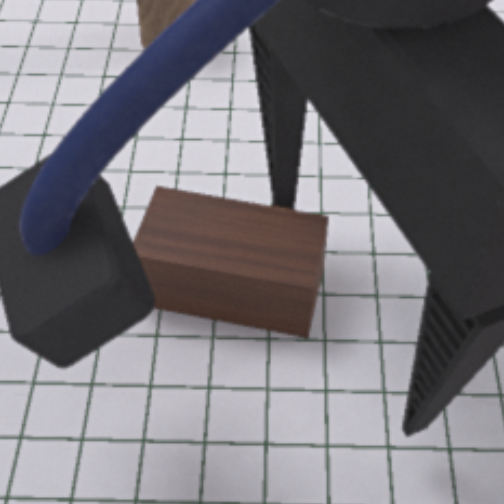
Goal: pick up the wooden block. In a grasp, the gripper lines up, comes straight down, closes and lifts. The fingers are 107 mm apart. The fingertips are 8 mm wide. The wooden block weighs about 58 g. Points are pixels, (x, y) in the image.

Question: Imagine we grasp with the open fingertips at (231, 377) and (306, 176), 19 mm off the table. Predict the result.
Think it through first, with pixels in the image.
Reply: Way in: clear.
The fingers overlap it by 15 mm from their tips.
Width at the pads: 37 mm
Once gripped, the pads press on it head-on.
Weight: about 58 g
Center of mass: (231, 260), 18 mm horizontally from the middle of where it's gripped
The pads can hold that.
Answer: It's held firmly, and lifts cleanly.
